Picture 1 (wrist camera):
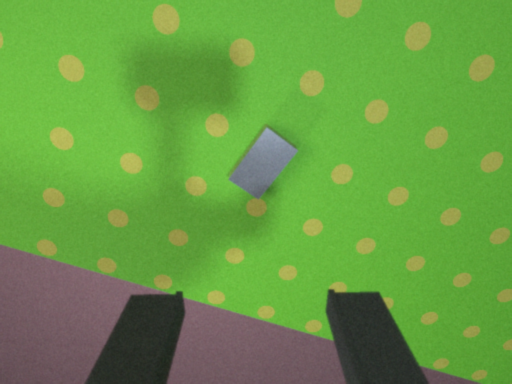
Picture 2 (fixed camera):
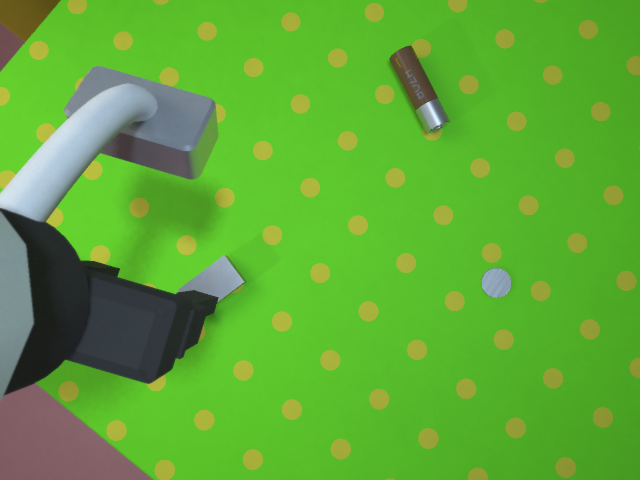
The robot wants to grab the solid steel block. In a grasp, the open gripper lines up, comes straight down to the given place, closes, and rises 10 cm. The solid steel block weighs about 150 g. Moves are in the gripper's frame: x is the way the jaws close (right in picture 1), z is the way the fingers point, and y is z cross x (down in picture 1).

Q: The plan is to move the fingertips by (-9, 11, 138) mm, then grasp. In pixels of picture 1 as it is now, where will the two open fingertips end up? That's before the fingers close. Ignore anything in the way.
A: (213, 174) and (270, 173)

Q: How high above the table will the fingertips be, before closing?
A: 6 mm

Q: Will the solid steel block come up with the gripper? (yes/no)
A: no
